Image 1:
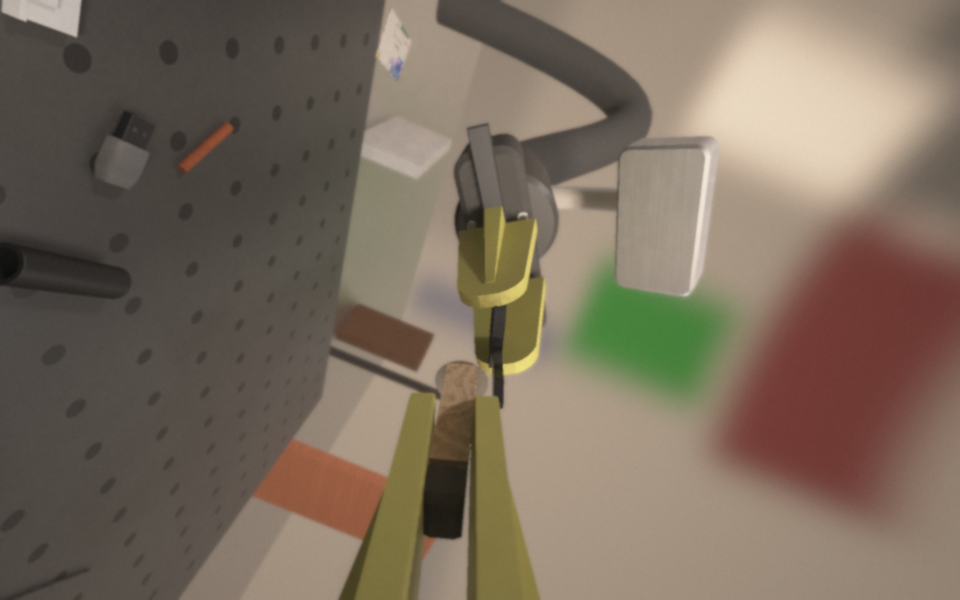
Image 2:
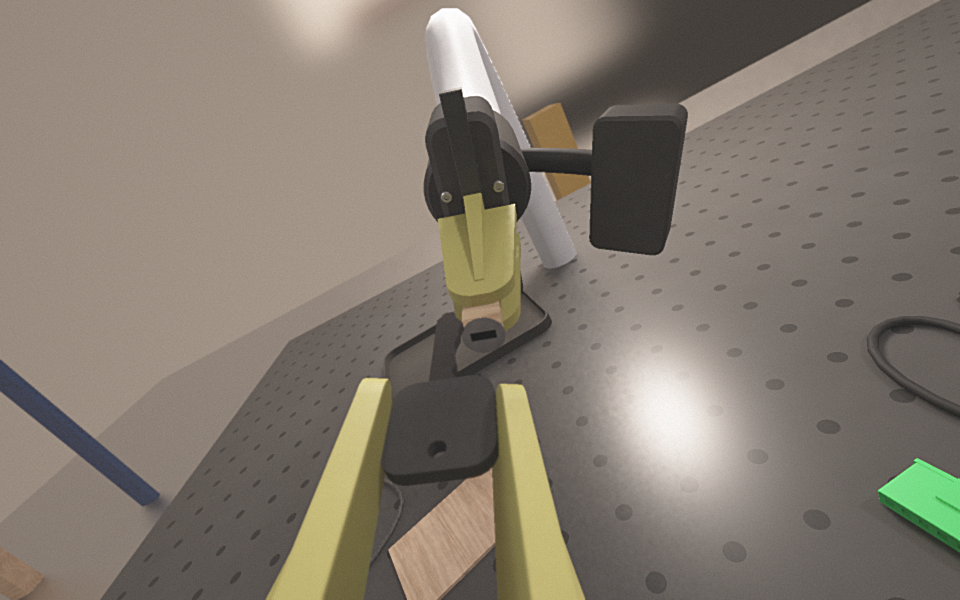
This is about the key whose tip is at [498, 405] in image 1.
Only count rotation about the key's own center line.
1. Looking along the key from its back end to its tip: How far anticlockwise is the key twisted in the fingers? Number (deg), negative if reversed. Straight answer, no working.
16
